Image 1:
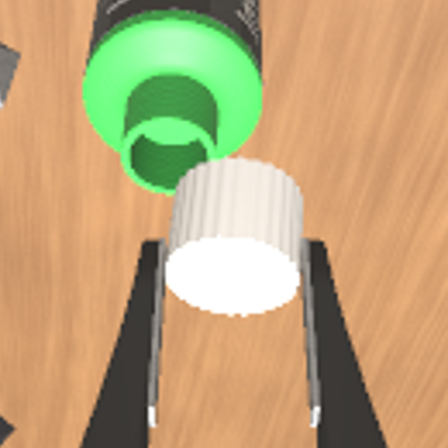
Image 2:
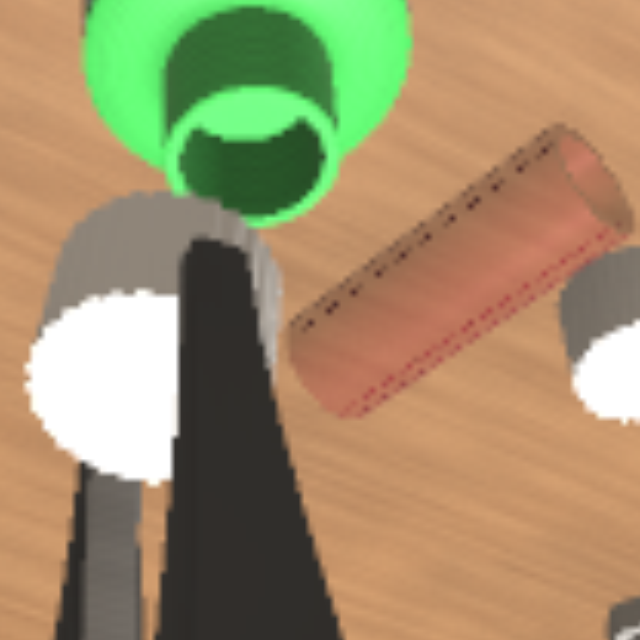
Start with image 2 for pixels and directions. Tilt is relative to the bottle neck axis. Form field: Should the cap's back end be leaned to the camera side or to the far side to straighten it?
The back end should be leaned 7° to the far side.

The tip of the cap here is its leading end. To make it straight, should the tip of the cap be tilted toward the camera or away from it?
The tip should be tilted 7° toward the camera.

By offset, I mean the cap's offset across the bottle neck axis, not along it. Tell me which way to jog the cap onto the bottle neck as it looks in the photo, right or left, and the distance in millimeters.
Right, 8.3 millimeters

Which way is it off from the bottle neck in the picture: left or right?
Left

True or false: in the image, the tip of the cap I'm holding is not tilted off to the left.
True

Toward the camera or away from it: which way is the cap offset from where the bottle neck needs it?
Away
